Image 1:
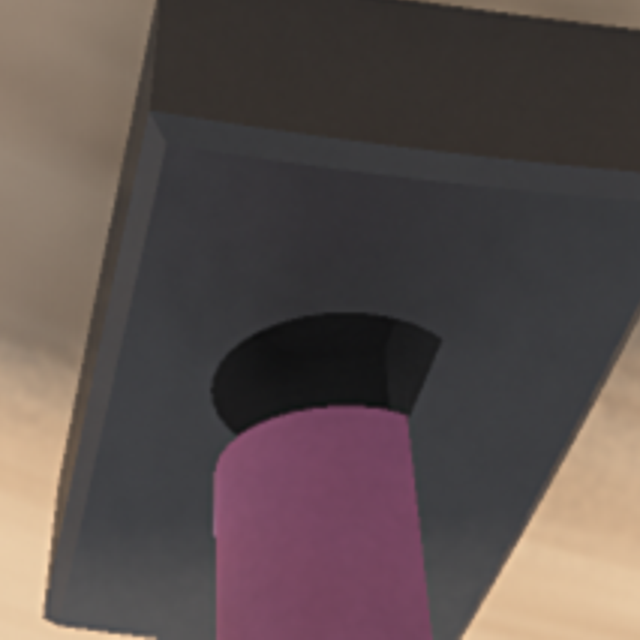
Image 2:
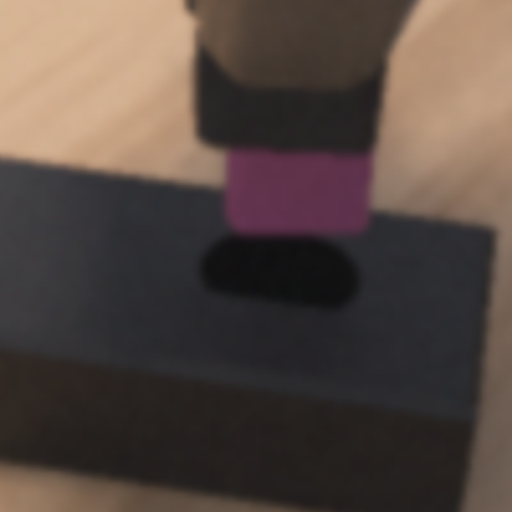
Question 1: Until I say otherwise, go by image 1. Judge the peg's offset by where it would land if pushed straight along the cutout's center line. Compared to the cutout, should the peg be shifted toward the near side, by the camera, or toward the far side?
Toward the far side, 0.9 mm.

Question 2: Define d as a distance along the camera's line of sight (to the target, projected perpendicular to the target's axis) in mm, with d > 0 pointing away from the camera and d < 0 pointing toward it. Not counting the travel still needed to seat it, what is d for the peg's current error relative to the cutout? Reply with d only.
-0.9

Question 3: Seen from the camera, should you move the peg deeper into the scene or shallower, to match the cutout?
Deeper

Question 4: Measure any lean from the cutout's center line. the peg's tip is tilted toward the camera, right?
yes

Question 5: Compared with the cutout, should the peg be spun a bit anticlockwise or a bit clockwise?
clockwise

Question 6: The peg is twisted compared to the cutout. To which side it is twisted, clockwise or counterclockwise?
Counterclockwise

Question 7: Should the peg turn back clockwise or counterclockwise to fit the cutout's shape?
clockwise
